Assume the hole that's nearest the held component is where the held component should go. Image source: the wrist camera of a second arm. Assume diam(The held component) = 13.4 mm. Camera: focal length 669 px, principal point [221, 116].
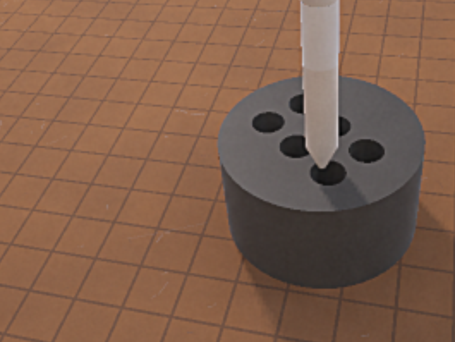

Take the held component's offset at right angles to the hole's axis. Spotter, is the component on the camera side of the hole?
No
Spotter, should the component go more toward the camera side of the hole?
Yes
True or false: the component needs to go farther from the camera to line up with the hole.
False
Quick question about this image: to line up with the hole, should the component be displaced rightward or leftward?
It should be displaced rightward.
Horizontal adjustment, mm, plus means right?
2.5 mm
